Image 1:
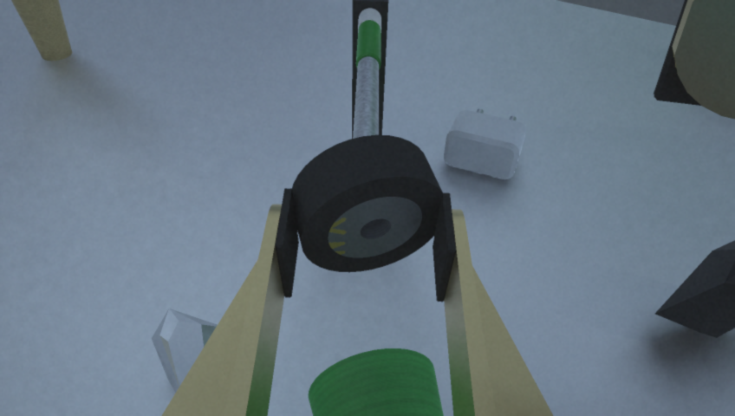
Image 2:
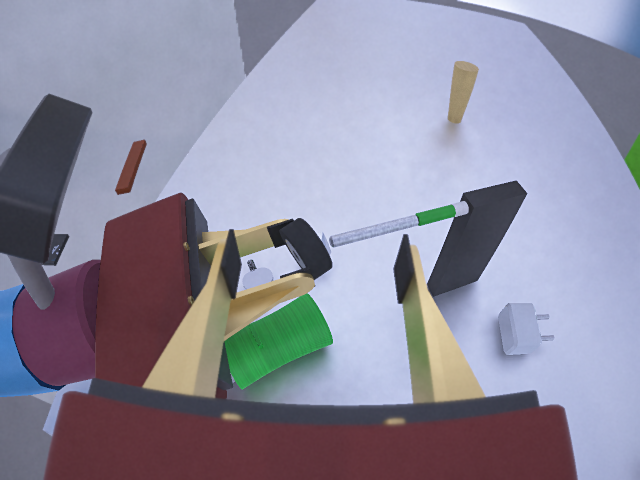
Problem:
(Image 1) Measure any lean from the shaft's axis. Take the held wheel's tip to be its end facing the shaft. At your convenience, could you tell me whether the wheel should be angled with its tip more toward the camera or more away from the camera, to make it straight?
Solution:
Away
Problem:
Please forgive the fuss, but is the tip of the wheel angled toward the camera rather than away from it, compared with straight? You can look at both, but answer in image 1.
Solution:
Yes
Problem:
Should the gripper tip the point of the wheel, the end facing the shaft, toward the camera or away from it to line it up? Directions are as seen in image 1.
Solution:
Away from it
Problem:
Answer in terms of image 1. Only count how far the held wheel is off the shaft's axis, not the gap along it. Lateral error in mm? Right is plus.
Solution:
-0.9 mm
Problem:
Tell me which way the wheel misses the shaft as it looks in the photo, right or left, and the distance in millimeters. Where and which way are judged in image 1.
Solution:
Left, 0.9 millimeters
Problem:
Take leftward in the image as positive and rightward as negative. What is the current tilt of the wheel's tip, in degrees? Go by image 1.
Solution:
17°
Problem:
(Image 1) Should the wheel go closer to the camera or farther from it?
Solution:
Farther
